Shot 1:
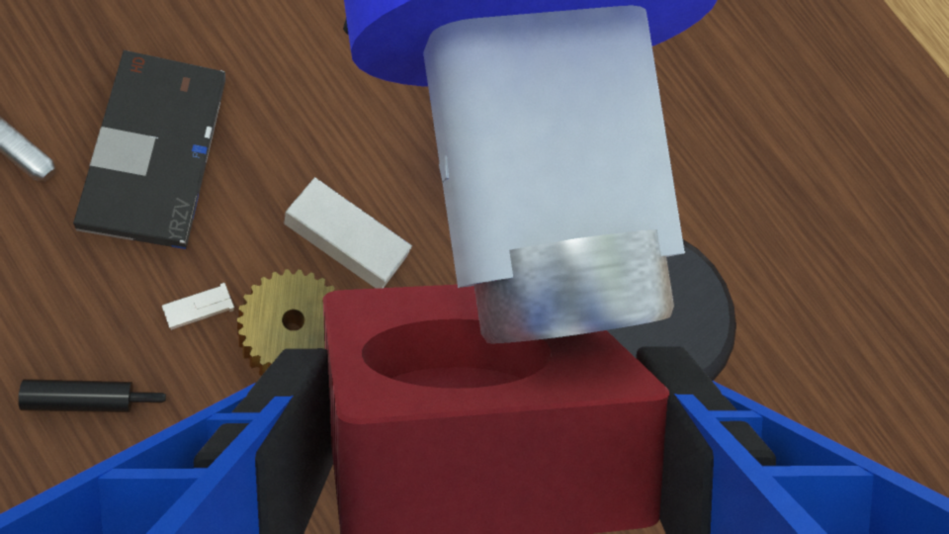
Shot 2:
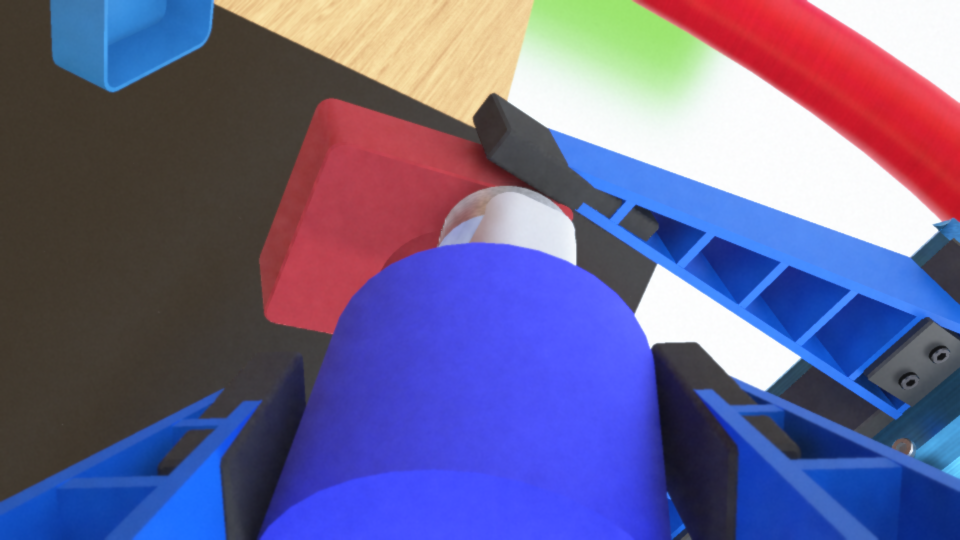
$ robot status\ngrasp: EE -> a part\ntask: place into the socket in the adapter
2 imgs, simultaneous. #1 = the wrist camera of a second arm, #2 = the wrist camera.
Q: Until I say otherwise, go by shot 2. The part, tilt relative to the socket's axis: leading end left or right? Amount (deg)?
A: Right, 18°
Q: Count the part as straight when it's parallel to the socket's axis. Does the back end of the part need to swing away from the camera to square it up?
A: Yes
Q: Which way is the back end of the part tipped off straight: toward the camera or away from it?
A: The back end is tipped toward the camera.
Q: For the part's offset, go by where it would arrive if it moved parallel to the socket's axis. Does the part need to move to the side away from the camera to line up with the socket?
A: Yes
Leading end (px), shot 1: x=577, y=329
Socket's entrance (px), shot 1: x=456, y=350
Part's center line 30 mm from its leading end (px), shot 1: x=540, y=81
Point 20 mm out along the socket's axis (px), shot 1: x=457, y=189
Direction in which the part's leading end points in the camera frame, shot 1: [0.15, 0.99, -0.04]
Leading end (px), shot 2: x=507, y=242
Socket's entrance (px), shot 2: x=441, y=284
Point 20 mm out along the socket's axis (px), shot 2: x=468, y=359
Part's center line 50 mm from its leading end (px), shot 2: x=480, y=458
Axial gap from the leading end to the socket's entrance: 3.9 mm
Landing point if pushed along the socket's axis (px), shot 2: x=501, y=230
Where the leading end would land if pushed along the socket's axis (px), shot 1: x=576, y=359
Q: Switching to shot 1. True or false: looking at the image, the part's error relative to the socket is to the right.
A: True
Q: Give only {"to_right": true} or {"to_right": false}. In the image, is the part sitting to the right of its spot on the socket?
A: {"to_right": true}
